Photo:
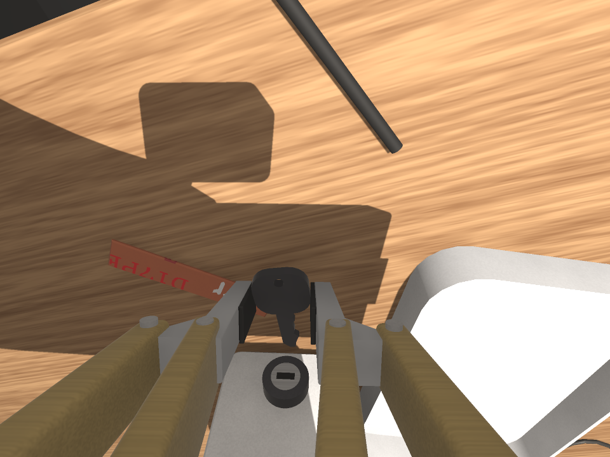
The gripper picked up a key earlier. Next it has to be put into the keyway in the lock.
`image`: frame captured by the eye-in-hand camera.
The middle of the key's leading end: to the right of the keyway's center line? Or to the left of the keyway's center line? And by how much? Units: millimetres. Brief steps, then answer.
Tip at (293, 344), keyway at (285, 375)
Gap along the axis ≈ 20.9 mm
Pushed straight in, it lands at (293, 371)
Its miss has a component of 8.3 px to the right
Scale that way ≈ 2.12 px/mm
Offset = 8.3 / 2.12 = 3.9 mm
Answer: right, 3.9 mm

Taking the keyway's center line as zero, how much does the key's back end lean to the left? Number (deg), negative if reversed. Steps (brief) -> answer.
Tip at (293, 344)
30 mm back along its center line: (282, 297)
If it were straight, that would be at (292, 295)
The difference has a component of 9.4 px to the left
At about 2.59 px/mm, that's 9.4 / 2.59 = 3.6 mm
Its back end leans asin(3.6 / 30) = 7° that way, so its tip points to the right
Answer: 7

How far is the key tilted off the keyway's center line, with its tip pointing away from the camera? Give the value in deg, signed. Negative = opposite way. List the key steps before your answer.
If it were straight, the key would be seen about 36° from end-on
It's seen about 36° from end-on
Its back end leans 36 - 36 = 0°
Answer: 0

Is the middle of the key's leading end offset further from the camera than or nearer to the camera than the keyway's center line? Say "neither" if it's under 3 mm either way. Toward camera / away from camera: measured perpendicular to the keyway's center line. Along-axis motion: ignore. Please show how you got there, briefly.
Tip at (293, 344), keyway at (285, 375)
Gap along the axis ≈ 20.9 mm
Pushed straight in, it lands at (293, 371)
Its miss has a component of 4.0 px further from the camera
Scale that way ≈ 1.95 px/mm
Offset = 4.0 / 1.95 = 2.1 mm
Answer: neither
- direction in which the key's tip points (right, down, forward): [0.11, 0.80, 0.59]
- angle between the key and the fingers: 63°
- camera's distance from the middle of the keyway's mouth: 17.0 cm
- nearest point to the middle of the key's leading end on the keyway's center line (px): (284, 348)
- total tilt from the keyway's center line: 7°
